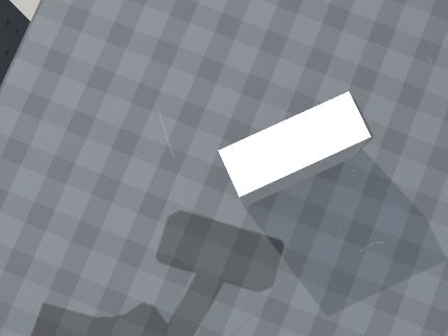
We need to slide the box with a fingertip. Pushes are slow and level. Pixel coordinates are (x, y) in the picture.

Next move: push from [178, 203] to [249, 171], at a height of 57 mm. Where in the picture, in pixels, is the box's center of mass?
[292, 154]

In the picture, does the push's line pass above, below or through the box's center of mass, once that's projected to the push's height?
Through it

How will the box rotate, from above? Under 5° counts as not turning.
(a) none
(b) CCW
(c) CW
a
